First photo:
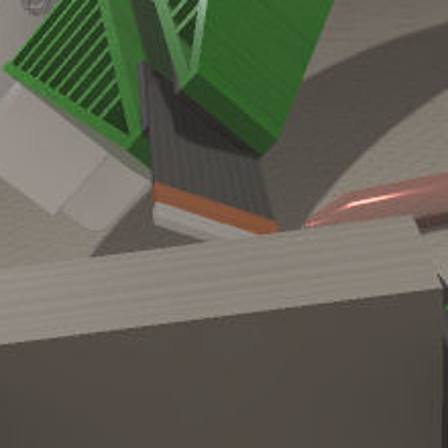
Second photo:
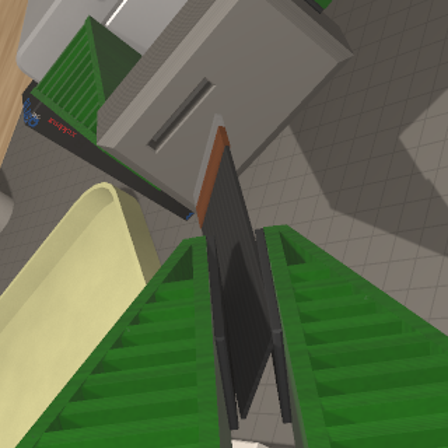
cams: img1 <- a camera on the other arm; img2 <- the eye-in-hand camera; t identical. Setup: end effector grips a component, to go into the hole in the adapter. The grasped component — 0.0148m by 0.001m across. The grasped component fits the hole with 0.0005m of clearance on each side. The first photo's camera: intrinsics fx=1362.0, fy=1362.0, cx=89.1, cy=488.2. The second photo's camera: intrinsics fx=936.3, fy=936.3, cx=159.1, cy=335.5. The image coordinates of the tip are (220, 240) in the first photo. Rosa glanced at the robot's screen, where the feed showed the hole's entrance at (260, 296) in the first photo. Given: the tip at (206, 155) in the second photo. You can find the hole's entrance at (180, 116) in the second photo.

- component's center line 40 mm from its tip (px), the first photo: (200, 119)
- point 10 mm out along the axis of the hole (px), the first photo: (251, 249)
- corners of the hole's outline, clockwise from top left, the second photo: (205, 79), (213, 85), (156, 151), (147, 145)
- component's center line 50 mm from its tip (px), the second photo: (257, 365)
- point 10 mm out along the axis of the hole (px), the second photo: (183, 142)
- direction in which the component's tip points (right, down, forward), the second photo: [-0.08, -0.65, 0.76]
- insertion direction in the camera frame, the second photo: [-0.04, -0.62, 0.78]
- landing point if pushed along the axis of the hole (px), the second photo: (199, 110)
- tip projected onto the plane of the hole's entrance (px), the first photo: (232, 318)

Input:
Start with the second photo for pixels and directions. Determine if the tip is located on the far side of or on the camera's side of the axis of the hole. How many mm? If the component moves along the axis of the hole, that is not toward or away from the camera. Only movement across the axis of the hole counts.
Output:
camera's side, 0.4 mm

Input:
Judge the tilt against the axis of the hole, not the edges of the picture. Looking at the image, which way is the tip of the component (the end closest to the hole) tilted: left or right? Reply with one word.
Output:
left

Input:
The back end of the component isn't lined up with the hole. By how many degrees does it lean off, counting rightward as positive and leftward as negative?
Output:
+2°

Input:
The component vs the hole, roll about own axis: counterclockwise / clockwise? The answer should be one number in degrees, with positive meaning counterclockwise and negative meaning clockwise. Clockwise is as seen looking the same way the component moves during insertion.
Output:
27

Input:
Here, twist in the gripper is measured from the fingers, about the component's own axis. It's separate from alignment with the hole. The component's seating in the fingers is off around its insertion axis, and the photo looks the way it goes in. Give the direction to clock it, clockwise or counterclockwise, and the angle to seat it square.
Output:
counterclockwise, 21°

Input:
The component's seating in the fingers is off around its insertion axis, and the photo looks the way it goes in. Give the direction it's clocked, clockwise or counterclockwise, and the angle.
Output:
clockwise, 21°

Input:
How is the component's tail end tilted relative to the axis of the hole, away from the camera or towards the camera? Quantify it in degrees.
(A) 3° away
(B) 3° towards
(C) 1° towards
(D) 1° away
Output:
A

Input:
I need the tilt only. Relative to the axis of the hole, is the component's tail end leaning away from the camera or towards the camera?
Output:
away

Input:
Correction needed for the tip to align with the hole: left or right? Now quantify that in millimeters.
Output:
left, 3.5 mm

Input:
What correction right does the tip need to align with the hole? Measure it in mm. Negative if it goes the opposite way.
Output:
-3.5

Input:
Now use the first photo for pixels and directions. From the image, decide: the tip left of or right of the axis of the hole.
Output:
left
